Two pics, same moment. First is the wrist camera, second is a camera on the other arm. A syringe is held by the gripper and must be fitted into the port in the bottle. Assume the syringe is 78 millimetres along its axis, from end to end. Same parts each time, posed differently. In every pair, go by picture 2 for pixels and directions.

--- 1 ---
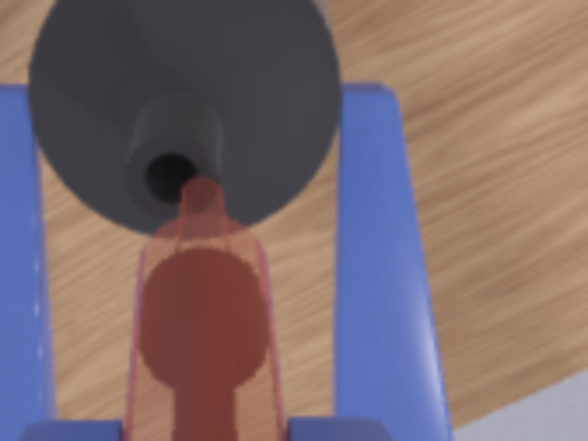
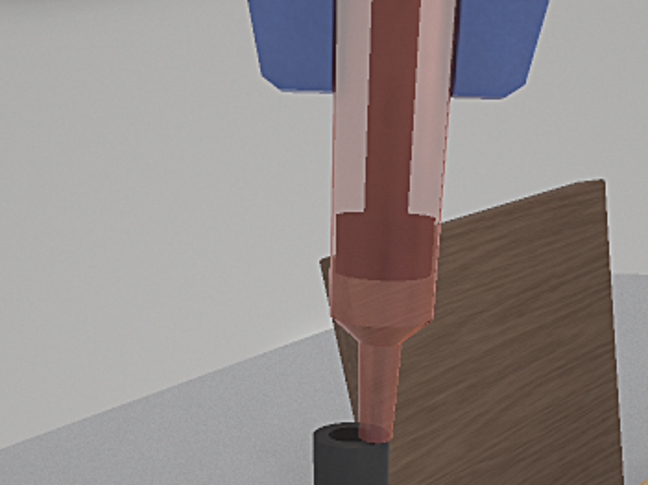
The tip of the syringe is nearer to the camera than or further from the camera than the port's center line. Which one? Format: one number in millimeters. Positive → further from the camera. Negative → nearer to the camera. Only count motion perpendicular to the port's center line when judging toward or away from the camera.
-2
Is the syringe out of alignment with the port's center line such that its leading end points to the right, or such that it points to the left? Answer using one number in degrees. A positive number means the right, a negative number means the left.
-2.2
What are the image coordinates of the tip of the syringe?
[375, 436]
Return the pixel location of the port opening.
[350, 434]
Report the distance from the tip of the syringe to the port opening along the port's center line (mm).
0 mm

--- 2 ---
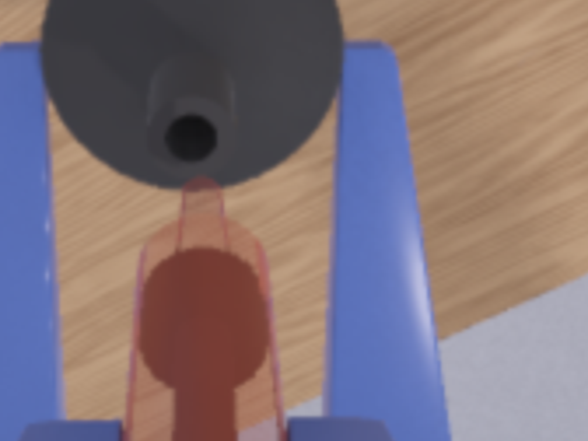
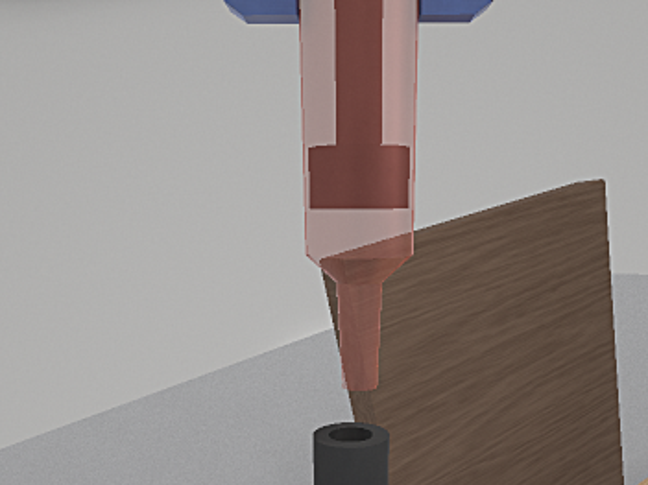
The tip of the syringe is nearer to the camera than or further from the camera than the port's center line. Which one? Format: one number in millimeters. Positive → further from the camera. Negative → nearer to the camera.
-3
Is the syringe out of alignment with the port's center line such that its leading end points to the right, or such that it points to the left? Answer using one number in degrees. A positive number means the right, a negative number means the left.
0.0
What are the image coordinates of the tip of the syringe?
[359, 386]
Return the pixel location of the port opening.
[350, 434]
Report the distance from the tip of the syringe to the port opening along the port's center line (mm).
7 mm

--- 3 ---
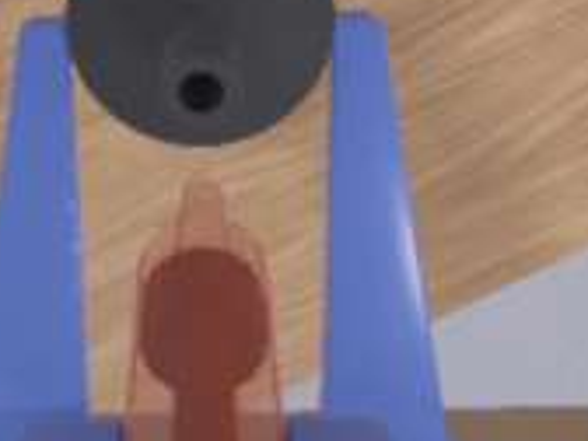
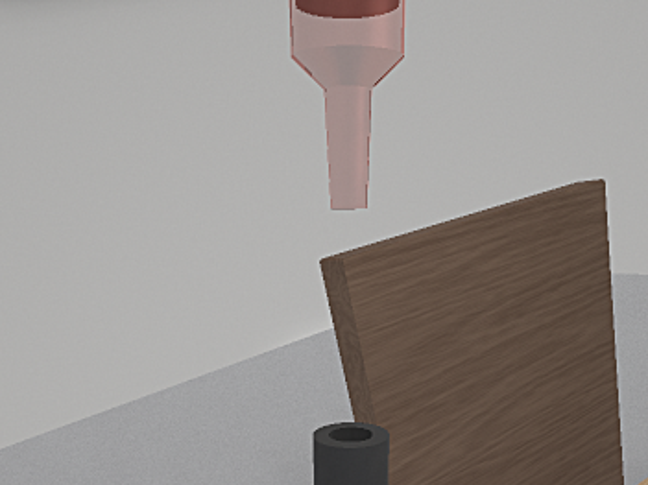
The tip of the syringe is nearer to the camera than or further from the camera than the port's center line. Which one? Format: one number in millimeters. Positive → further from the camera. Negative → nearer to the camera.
0
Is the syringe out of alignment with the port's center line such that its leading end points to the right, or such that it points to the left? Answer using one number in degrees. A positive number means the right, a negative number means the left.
0.1
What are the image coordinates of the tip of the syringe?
[348, 208]
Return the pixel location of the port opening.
[350, 434]
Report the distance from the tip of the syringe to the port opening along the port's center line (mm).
27 mm
